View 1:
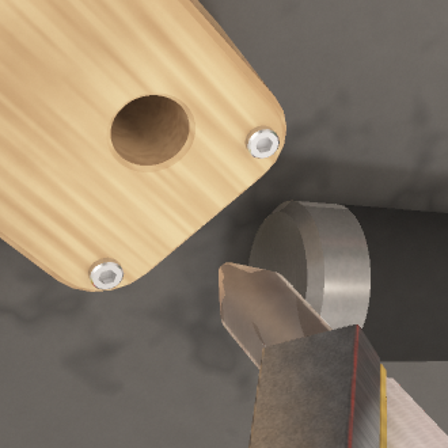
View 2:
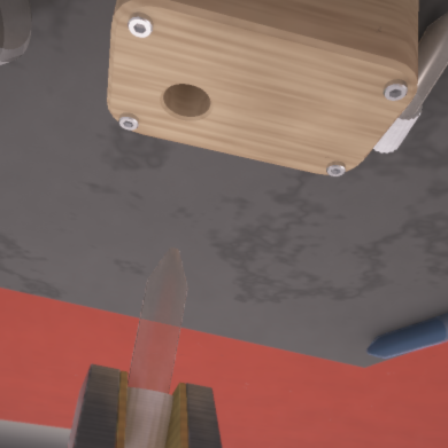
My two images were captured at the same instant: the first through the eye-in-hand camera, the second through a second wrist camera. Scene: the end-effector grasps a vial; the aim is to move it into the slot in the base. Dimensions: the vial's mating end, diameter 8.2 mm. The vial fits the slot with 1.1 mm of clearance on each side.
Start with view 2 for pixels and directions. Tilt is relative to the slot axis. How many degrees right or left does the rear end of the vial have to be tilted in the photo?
2° right.
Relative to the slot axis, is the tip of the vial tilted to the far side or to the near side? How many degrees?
near side, 7°
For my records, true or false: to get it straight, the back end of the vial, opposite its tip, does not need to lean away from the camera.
True
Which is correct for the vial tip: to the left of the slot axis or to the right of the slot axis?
right
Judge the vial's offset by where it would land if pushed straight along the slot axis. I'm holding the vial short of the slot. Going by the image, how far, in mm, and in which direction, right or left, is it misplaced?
2.0 mm, right
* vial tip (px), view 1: x=226, y=270
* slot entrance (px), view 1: x=151, y=133
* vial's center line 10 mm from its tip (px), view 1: x=266, y=316
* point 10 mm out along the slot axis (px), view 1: x=173, y=170
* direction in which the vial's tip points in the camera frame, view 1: [-0.56, -0.50, 0.66]
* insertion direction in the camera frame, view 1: [-0.46, -0.56, 0.68]
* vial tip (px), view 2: x=174, y=249
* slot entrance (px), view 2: x=186, y=103
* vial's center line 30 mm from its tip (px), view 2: x=146, y=396
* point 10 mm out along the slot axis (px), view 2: x=180, y=141
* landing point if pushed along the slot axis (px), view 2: x=195, y=105
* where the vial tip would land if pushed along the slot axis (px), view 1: x=142, y=124
